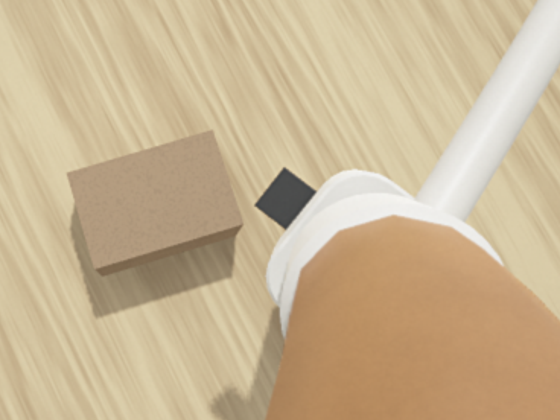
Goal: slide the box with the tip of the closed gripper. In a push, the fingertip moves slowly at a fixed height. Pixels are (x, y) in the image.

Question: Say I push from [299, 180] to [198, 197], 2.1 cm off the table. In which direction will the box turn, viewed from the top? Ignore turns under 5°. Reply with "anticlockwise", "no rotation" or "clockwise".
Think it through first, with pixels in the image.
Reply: In the image, it goes mostly left.
The center of mass is at [155, 206].
The push's line passes through the center of mass.
Pushing left, through the center of mass, slides it with almost no turn.
Answer: no rotation
